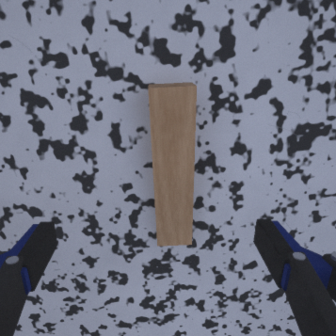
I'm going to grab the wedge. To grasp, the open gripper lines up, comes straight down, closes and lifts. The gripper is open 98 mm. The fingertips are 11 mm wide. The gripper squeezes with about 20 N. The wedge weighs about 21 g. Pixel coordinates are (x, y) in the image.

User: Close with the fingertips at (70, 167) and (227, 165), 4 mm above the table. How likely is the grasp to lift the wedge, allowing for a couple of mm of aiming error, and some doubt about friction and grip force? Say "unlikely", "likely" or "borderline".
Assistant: likely
